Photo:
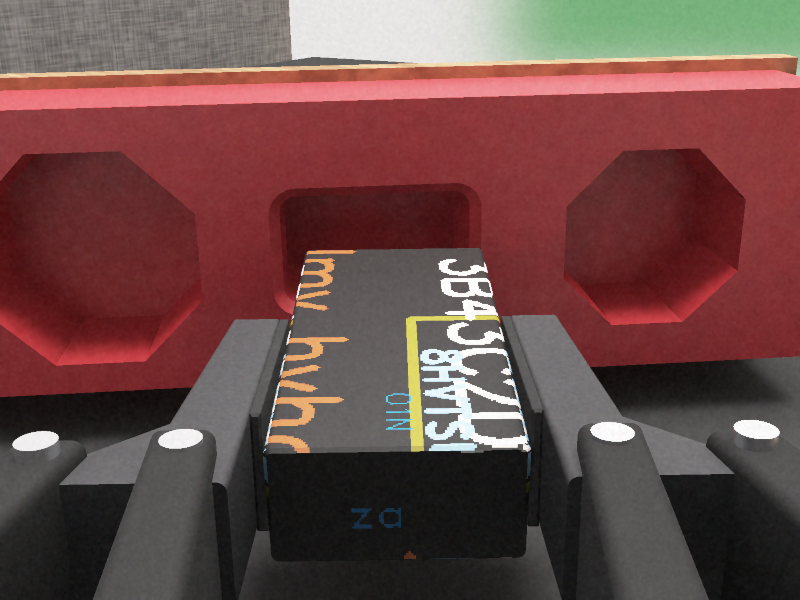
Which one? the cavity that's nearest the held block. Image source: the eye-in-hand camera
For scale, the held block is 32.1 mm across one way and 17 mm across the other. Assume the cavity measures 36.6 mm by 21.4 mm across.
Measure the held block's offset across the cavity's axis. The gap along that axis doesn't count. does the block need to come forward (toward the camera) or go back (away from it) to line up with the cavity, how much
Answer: forward, 5 mm
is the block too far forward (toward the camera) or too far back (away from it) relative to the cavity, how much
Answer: too far back, 5 mm
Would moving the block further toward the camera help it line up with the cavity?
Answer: Yes
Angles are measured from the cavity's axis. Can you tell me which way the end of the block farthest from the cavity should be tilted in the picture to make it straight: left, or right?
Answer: Right
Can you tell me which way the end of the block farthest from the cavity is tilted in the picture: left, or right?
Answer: Left
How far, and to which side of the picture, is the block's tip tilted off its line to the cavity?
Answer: 5° to the right
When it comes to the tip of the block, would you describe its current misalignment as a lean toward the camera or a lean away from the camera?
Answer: Toward
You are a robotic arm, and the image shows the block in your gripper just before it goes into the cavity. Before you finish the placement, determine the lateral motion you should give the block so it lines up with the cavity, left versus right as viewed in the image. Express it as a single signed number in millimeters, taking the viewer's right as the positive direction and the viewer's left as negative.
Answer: -2 mm
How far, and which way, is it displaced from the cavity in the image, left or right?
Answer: 2 mm right
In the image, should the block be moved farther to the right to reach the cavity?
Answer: No
